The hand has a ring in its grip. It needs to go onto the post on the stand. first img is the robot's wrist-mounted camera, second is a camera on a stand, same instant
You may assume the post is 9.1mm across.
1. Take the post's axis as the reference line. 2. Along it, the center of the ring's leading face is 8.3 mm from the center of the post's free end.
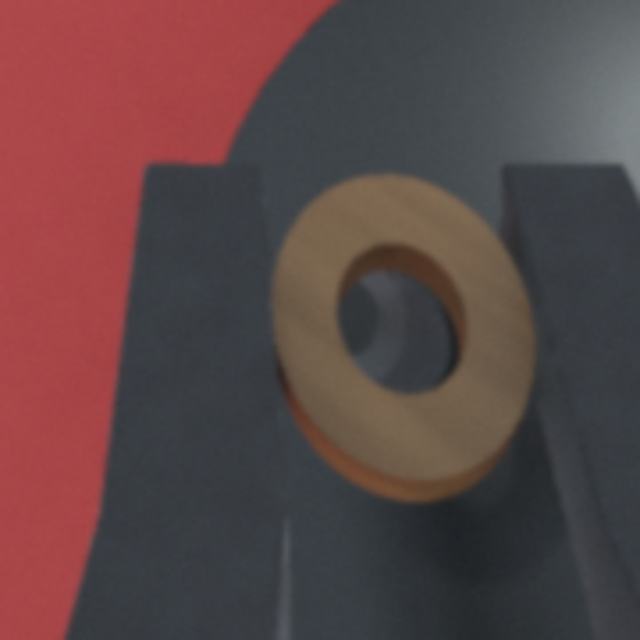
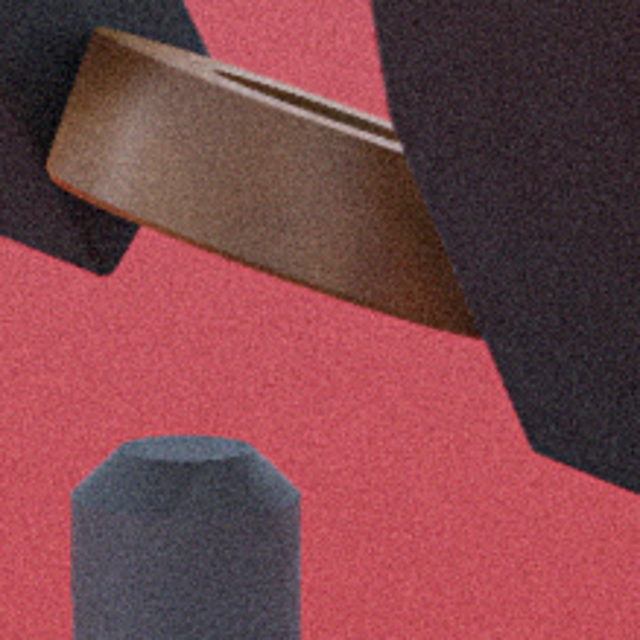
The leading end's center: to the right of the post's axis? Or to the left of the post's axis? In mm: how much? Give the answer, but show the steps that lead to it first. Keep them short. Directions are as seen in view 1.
Leading end at (396, 342), post at (347, 315)
Gap along the axis ≈ 8.3 mm
Pushed straight on, it lands at (415, 349)
Its miss has a component of 64.1 px right
Scale that way ≈ 12.07 px/mm
Offset = 64.1 / 12.07 = 5.3 mm
Answer: 5.3 mm right
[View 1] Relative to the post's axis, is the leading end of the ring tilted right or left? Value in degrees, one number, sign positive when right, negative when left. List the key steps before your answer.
Leading end at (396, 342)
10 mm back along its center line: (404, 295)
If it were straight, that would be at (370, 332)
The difference has a component of 36.6 px right
At about 13.86 px/mm, that's 36.6 / 13.86 = 2.6 mm
Its rear end leans asin(2.6 / 10) = 15° that way, so its leading end points left
Answer: -15
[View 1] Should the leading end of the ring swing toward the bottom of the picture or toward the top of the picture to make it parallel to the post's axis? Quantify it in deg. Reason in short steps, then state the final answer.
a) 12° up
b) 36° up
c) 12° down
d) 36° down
Leading end at (396, 342)
10 mm back along its center line: (404, 295)
If it were straight, that would be at (370, 332)
The difference has a component of 36.2 px toward the top of the picture
At about 17.18 px/mm, that's 36.2 / 17.18 = 2.1 mm
Its rear end leans asin(2.1 / 10) = 12° that way, so its leading end points toward the bottom of the picture
Answer: a
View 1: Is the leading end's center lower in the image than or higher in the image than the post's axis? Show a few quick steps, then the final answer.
Leading end at (396, 342), post at (347, 315)
Gap along the axis ≈ 8.3 mm
Pushed straight on, it lands at (415, 349)
Its miss has a component of 35.6 px toward the bottom of the picture
Scale that way ≈ 15.08 px/mm
Offset = 35.6 / 15.08 = 2.4 mm
Answer: Lower
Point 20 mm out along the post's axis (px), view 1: (289, 292)
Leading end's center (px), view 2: (280, 258)
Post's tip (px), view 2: (185, 447)
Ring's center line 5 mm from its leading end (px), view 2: (325, 134)
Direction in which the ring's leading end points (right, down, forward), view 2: [-0.34, 0.93, 0.16]
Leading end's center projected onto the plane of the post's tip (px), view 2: (279, 470)
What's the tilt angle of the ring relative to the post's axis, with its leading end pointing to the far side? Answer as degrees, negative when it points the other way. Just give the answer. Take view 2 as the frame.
-4
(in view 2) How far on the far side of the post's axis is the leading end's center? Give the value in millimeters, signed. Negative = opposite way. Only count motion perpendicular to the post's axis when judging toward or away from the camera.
-4.5
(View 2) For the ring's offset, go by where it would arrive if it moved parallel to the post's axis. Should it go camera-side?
No.
